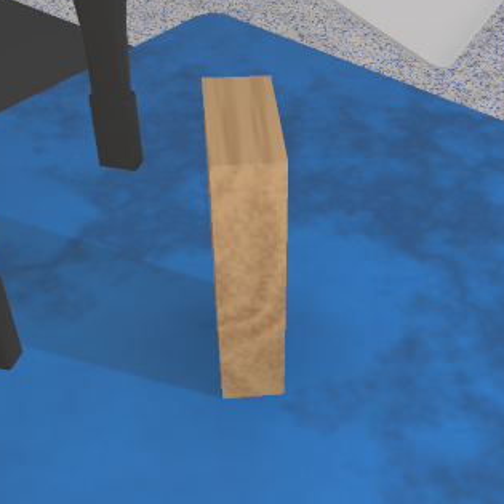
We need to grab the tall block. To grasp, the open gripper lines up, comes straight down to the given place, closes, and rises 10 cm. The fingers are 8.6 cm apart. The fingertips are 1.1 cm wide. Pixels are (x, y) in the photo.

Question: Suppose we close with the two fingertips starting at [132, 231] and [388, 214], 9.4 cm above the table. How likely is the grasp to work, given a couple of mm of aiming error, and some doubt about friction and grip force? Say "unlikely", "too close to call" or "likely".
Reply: too close to call
